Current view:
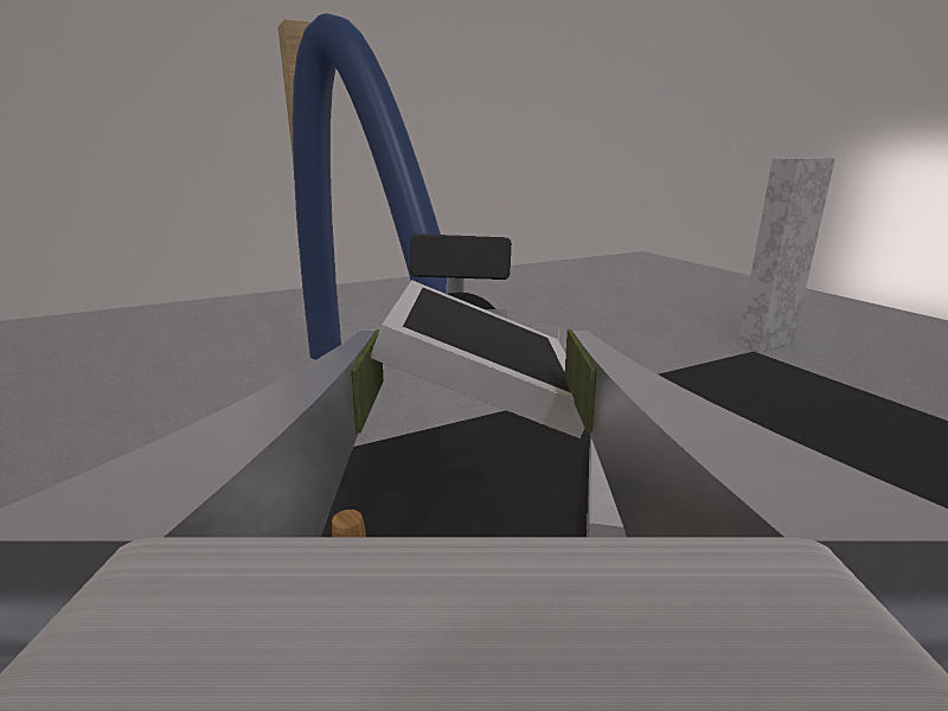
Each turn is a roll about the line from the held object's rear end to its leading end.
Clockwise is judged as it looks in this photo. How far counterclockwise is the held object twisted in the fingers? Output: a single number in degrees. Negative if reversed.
-22.4
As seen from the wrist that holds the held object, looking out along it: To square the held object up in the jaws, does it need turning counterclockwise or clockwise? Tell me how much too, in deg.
22.4 deg counterclockwise
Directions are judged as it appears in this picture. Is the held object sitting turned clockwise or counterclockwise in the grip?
Clockwise
